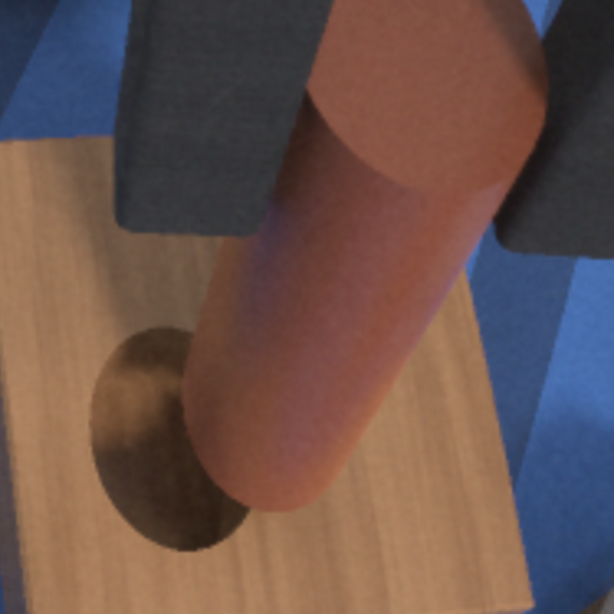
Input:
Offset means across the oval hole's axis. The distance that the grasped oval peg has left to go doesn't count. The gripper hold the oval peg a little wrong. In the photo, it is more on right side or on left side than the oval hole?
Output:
Right side

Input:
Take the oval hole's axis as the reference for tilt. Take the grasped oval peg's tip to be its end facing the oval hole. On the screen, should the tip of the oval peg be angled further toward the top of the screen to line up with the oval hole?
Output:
Yes

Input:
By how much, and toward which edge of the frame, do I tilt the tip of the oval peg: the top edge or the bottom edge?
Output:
5° toward the top edge

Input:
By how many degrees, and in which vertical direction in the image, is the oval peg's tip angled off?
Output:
5° down

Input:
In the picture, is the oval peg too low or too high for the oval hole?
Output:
It's too high in the picture.

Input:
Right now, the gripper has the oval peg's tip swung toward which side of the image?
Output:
Right

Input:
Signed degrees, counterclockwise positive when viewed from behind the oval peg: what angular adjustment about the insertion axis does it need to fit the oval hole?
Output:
+8

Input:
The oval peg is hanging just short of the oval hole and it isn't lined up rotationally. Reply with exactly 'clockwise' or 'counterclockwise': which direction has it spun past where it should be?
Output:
clockwise
